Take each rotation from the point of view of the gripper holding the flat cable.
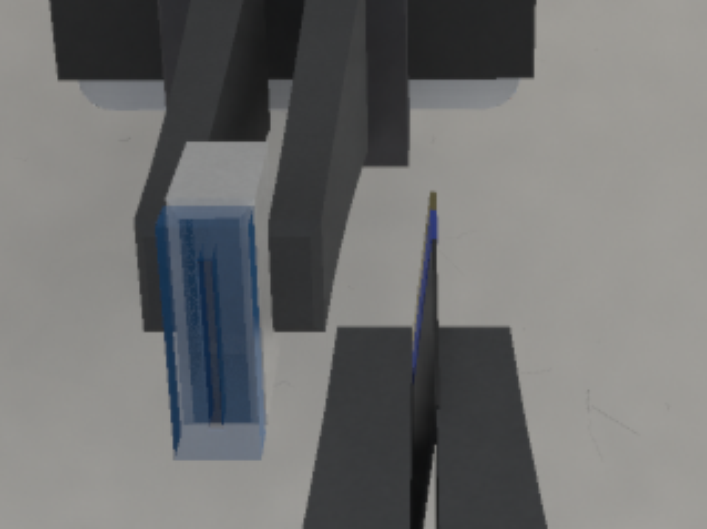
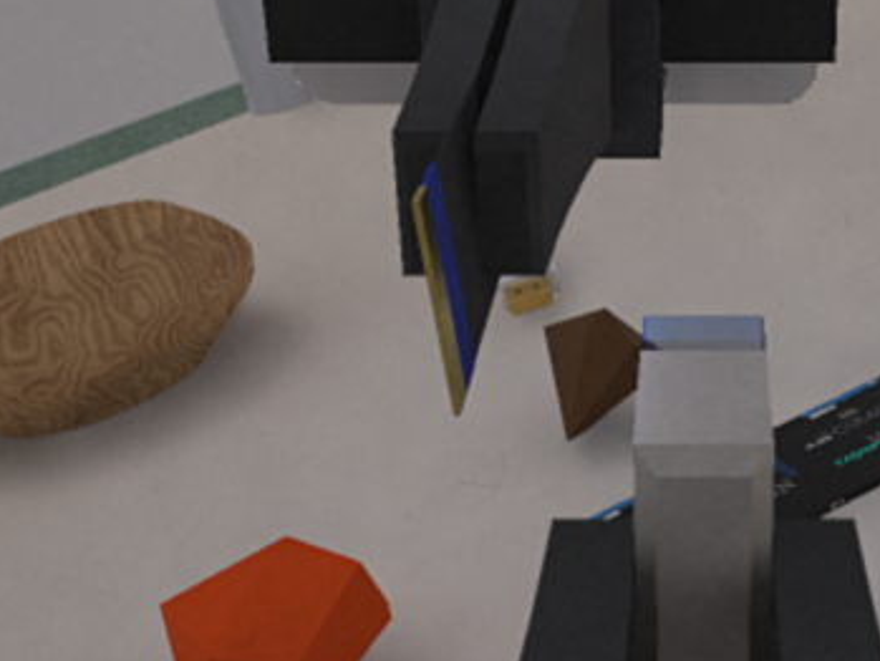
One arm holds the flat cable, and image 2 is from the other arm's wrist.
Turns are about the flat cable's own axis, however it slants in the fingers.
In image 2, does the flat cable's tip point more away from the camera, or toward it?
Toward
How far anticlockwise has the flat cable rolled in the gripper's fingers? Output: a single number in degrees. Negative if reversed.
-6
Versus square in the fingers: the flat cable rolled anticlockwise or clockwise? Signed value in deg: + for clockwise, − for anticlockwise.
6
